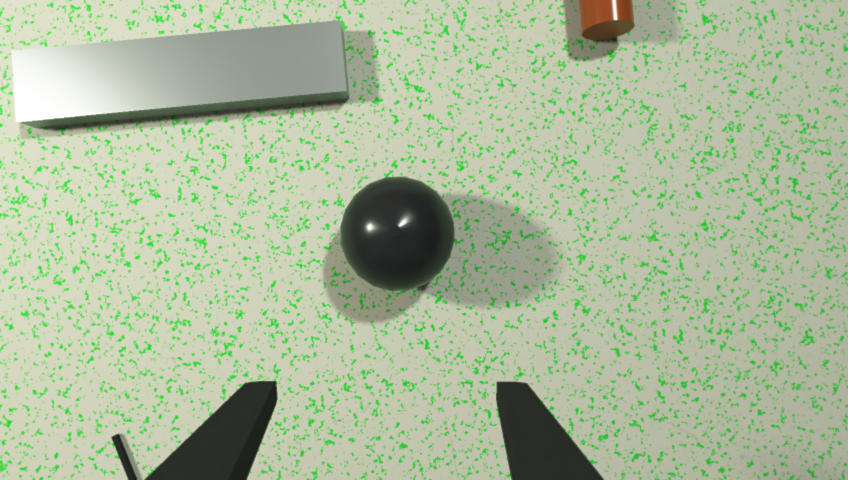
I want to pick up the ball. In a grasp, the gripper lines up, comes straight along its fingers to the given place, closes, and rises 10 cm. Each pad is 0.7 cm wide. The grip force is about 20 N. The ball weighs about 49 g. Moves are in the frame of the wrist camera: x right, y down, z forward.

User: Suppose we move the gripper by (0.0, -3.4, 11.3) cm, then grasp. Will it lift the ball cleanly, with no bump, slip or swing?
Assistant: Yes.

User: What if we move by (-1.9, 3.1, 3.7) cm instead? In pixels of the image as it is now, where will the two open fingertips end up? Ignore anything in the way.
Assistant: (249, 452) and (428, 452)

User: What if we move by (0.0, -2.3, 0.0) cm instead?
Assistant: (277, 305) and (496, 305)

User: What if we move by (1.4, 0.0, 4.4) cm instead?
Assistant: (348, 358) and (521, 358)

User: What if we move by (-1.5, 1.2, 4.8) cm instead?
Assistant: (268, 387) and (437, 388)
